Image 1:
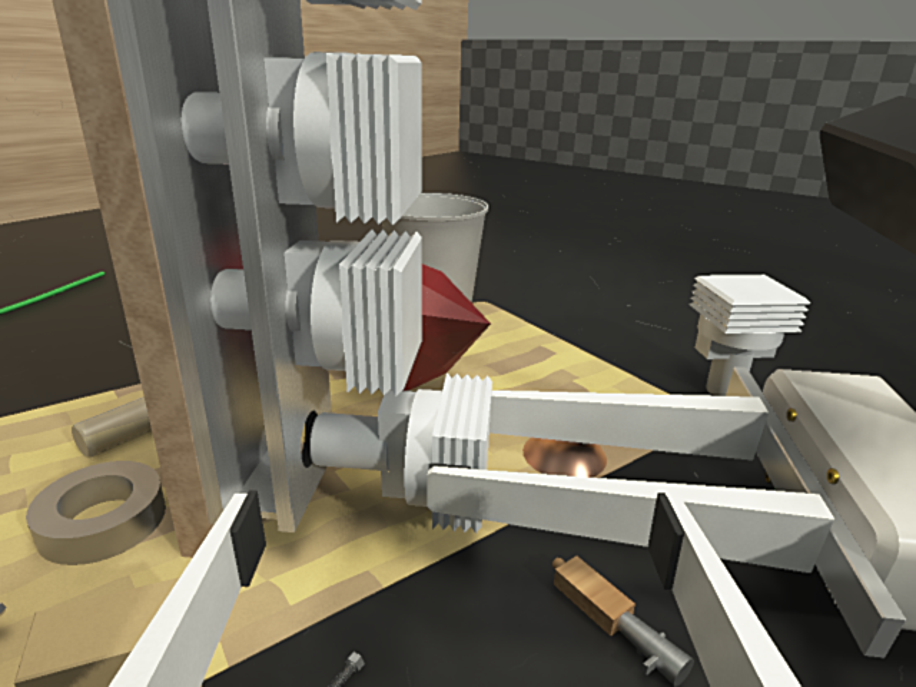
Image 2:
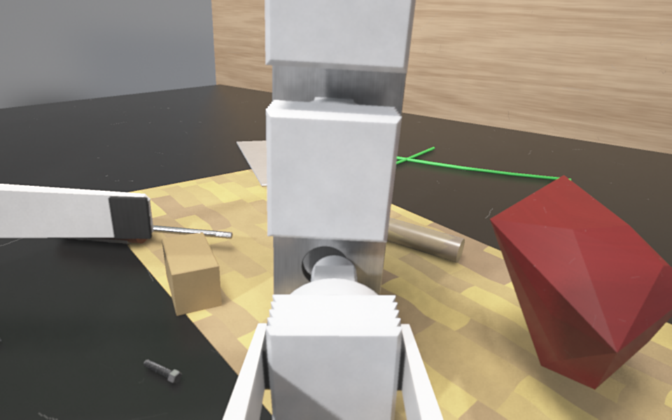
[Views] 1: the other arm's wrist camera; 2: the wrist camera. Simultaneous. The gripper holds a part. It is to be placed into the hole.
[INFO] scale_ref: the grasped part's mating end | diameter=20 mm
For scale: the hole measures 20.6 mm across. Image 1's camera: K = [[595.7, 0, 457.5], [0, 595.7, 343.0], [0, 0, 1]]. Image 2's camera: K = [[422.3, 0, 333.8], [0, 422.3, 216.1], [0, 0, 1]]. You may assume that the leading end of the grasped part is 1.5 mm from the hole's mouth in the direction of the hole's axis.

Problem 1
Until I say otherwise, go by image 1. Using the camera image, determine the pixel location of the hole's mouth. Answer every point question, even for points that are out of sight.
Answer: [310, 438]

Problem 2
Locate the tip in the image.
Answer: [318, 438]

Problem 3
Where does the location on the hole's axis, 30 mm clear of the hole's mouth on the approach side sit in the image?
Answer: [390, 445]

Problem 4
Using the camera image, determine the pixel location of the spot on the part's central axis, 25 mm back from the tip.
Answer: [383, 443]

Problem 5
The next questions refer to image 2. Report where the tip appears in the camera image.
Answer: [334, 274]

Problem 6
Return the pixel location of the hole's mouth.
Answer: [325, 267]

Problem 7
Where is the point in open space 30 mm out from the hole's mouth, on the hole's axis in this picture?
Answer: [323, 307]

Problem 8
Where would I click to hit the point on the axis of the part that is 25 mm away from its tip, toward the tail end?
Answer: [334, 308]

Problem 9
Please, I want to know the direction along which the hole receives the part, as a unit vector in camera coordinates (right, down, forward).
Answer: [0.00, -0.41, 0.91]

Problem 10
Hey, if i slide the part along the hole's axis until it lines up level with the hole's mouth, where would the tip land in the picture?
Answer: [334, 272]

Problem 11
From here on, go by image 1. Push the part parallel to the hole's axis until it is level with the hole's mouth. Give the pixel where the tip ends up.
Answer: [314, 438]

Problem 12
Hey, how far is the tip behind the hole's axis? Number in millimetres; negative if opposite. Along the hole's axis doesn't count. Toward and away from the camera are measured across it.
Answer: +4.9

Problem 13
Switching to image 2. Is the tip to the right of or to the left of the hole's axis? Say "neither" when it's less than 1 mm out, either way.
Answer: right
